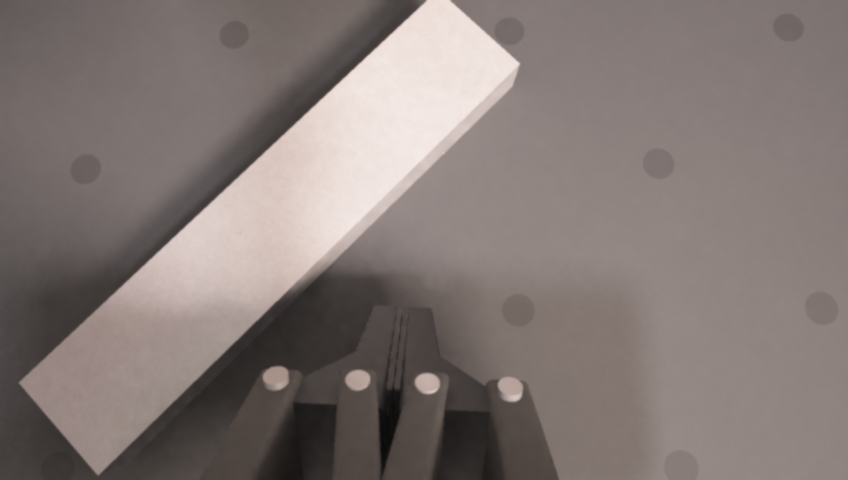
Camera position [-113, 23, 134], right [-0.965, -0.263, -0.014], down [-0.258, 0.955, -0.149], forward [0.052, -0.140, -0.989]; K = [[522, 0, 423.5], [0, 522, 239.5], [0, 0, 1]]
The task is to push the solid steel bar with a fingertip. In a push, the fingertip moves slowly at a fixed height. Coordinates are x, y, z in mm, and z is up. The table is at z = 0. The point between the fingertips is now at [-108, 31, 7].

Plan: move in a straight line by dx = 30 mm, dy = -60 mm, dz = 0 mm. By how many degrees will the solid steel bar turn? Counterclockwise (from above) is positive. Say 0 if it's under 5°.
19

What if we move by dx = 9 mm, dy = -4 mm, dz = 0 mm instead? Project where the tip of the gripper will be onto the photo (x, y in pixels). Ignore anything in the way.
[370, 316]

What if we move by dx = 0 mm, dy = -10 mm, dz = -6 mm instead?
[414, 304]
